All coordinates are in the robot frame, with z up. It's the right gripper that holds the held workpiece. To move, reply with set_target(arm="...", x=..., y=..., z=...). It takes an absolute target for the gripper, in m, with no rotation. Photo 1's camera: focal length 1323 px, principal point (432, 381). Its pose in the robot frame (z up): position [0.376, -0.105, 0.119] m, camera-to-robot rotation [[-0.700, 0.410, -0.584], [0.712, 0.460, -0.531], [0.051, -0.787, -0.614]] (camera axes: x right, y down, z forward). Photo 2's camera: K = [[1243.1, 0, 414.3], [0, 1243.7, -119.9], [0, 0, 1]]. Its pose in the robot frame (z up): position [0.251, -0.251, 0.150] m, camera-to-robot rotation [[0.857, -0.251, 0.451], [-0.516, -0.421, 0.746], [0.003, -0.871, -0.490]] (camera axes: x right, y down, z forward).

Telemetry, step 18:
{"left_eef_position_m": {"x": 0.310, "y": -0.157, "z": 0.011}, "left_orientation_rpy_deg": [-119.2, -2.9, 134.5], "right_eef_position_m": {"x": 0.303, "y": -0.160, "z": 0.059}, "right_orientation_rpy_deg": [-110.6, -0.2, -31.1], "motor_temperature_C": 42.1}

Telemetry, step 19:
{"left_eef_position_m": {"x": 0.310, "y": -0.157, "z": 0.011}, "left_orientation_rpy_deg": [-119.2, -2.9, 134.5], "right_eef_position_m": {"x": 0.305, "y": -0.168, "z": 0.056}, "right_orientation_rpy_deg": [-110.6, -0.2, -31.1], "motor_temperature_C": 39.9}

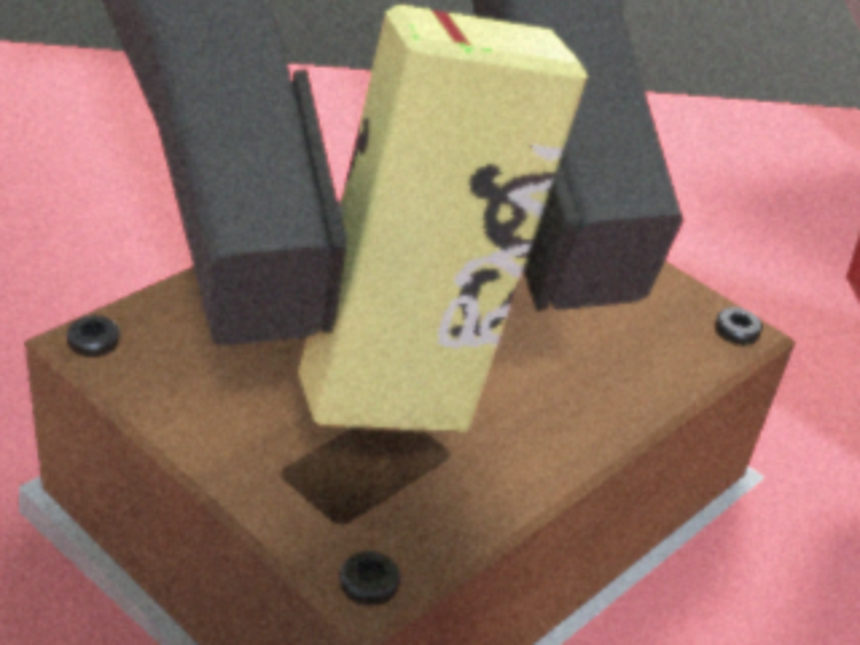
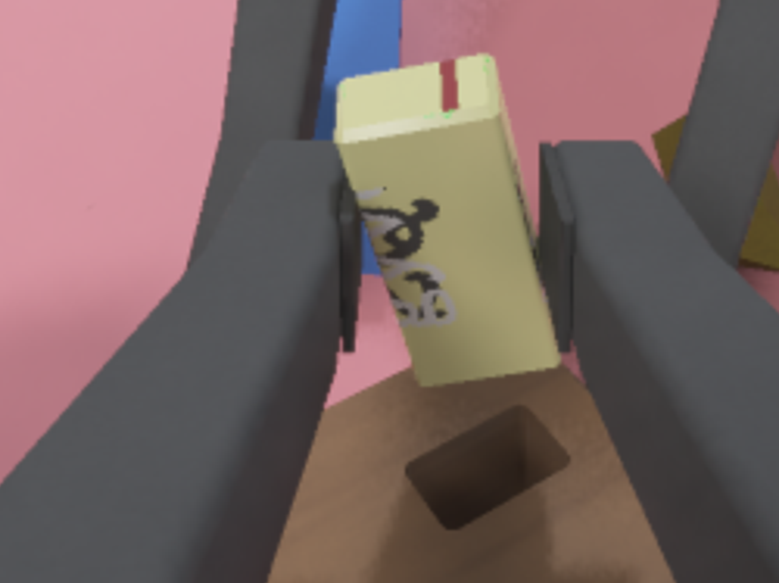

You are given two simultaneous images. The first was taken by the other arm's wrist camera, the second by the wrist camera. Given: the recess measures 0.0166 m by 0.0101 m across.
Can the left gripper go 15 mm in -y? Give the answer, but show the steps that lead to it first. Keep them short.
Now at {"x": 0.310, "y": -0.157, "z": 0.011}
Move by {"x": 0.000, "y": -0.015, "z": 0.000}
x: 0.310 + 0.000 = 0.310
y: -0.157 - 0.015 = -0.172
z: 0.011 + 0.000 = 0.011
Answer: set_target(arm="left", x=0.310, y=-0.172, z=0.011)
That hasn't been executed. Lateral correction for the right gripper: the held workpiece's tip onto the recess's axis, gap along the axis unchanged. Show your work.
Now at {"x": 0.305, "y": -0.168, "z": 0.056}
Move by {"x": -0.003, "y": -0.004, "z": 0.000}
x: 0.305 - 0.003 = 0.302
y: -0.168 - 0.004 = -0.172
z: 0.056 + 0.000 = 0.056
Answer: set_target(arm="right", x=0.302, y=-0.172, z=0.056)
